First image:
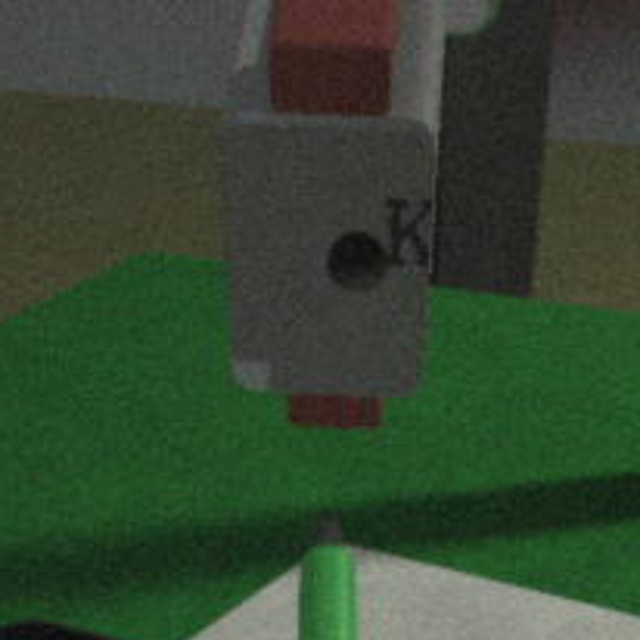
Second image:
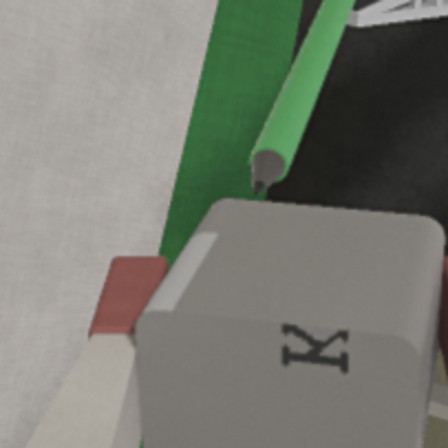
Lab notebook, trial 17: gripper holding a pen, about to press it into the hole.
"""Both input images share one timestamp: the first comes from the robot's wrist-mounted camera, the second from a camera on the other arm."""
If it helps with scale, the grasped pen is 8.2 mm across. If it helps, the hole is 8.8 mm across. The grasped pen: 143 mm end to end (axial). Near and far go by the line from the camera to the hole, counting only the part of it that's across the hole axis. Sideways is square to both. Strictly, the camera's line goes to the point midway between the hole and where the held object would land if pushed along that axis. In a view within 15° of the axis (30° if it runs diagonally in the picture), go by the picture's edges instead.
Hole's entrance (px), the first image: (357, 263)
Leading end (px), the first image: (327, 512)
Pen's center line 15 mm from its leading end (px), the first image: (327, 583)
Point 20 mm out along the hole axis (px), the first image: (347, 344)
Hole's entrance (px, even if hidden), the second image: (331, 262)
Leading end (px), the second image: (256, 193)
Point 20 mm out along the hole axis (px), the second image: (350, 211)
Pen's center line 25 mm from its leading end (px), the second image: (280, 137)
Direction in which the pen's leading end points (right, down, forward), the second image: [-0.18, 0.46, -0.87]
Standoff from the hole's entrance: 0.0288 m
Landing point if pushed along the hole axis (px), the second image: (216, 261)
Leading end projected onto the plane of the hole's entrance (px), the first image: (341, 393)

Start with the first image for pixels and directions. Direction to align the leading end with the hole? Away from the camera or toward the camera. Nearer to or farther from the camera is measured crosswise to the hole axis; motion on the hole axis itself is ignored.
Toward

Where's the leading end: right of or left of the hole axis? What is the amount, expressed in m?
0.0000 m

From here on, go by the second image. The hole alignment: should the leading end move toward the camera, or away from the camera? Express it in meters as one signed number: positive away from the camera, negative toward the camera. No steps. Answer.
-0.0098

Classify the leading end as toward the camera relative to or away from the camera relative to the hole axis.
Away
